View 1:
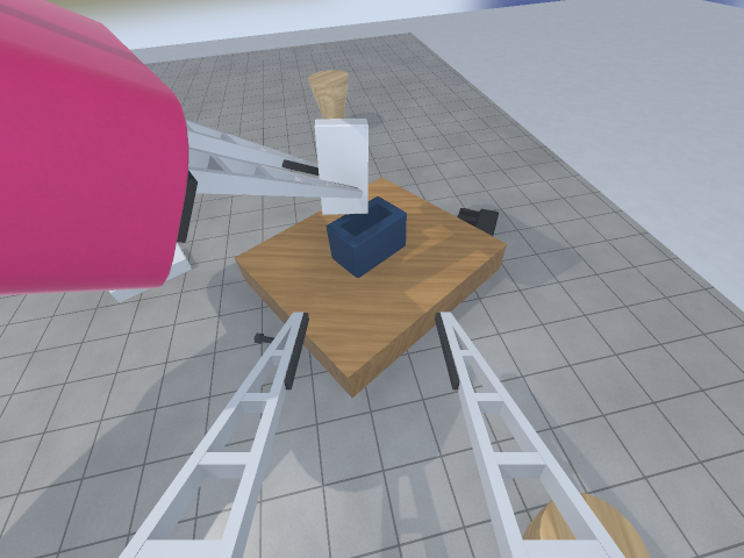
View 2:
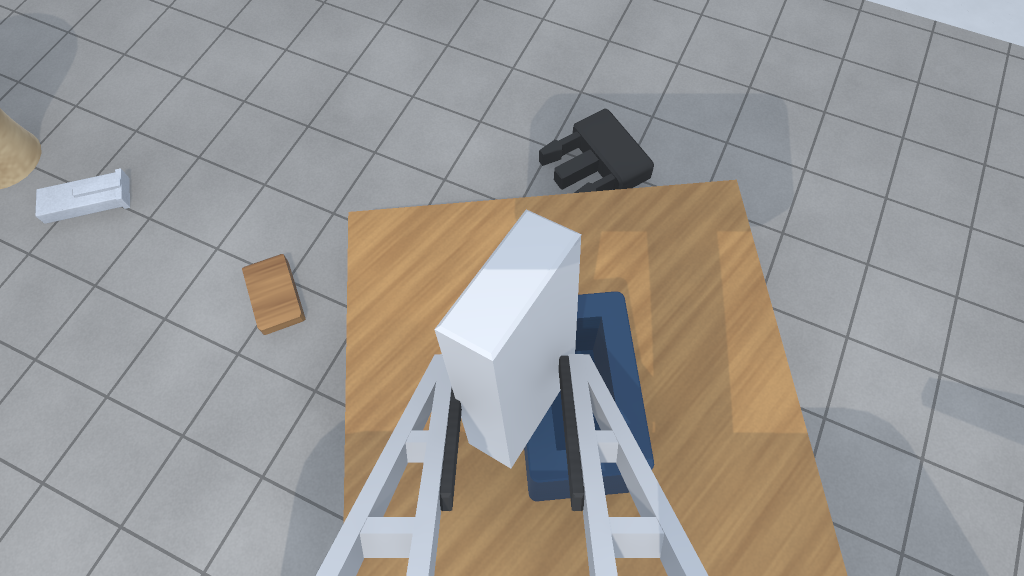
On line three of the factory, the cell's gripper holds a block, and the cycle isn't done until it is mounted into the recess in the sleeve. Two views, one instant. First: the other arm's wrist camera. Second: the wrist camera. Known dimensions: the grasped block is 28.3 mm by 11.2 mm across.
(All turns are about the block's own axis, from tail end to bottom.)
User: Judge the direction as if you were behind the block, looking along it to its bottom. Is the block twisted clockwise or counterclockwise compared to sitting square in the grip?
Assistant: Clockwise
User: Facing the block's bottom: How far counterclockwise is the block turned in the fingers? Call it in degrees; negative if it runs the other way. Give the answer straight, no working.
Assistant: +32
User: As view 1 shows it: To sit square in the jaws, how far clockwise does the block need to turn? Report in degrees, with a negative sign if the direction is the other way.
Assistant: -32
